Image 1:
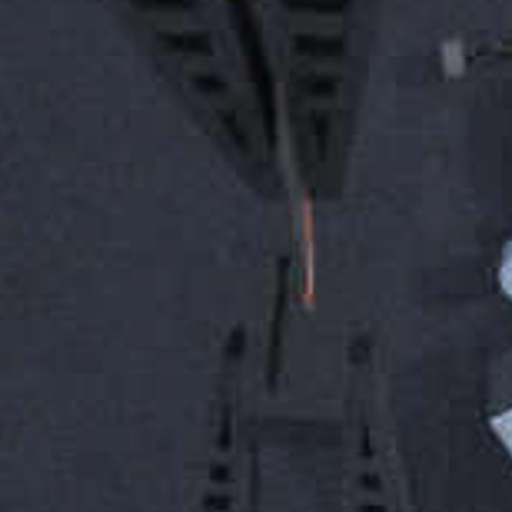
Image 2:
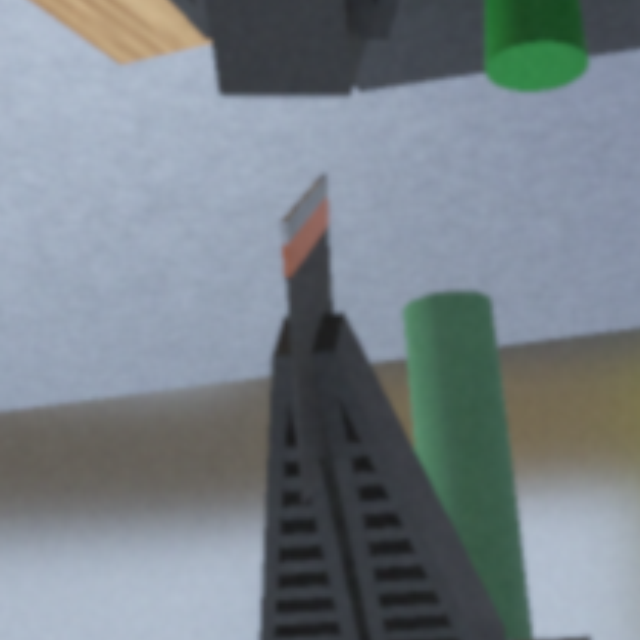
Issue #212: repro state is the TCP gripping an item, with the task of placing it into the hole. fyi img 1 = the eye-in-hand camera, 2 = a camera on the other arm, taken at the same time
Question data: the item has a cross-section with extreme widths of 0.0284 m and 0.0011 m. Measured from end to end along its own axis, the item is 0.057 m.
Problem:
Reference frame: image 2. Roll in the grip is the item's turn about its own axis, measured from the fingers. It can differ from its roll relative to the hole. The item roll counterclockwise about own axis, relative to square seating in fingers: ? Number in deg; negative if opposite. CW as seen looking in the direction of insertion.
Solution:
+5

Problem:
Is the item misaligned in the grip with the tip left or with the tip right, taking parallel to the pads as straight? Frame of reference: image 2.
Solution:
right

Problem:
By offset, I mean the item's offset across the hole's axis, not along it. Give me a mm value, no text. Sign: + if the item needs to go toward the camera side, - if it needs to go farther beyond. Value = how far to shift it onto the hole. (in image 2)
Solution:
3.7

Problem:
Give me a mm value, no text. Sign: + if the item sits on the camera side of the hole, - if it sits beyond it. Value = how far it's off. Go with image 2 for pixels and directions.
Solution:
-3.7

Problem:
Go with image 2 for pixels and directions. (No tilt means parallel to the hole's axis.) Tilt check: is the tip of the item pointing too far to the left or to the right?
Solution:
right

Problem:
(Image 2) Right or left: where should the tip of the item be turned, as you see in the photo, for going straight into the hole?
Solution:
left

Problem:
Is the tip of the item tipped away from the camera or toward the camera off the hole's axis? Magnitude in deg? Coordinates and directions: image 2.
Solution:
away, 10°

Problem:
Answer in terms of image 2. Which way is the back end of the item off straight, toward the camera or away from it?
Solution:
Toward the camera, by 10°.

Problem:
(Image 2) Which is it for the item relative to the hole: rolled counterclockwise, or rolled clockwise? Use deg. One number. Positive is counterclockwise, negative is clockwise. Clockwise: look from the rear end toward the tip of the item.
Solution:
+6

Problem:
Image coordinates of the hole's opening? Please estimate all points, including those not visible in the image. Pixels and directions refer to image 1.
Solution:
(277, 319)

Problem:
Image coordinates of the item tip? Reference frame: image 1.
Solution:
(308, 232)

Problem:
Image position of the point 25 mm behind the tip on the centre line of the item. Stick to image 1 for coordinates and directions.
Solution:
(297, 169)

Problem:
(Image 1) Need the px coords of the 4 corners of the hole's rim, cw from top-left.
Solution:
(279, 254), (289, 255), (275, 387), (264, 387)

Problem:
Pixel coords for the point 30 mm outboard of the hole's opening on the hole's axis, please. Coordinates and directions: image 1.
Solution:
(263, 237)

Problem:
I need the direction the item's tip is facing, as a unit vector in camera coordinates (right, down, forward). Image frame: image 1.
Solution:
[-0.08, 0.19, 0.98]

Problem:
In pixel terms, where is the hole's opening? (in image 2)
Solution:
(330, 49)

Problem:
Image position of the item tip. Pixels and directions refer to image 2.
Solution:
(305, 196)

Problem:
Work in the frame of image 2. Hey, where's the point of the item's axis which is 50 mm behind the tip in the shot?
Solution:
(320, 435)

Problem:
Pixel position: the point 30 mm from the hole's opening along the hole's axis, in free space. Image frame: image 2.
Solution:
(343, 209)

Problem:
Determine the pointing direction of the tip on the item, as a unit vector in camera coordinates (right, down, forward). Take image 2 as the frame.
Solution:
[0.00, -0.93, -0.37]

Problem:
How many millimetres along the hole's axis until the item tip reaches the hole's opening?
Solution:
28.7 mm

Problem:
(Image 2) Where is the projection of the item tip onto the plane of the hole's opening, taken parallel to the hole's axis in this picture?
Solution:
(289, 44)

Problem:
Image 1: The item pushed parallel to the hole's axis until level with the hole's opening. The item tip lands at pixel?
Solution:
(315, 311)
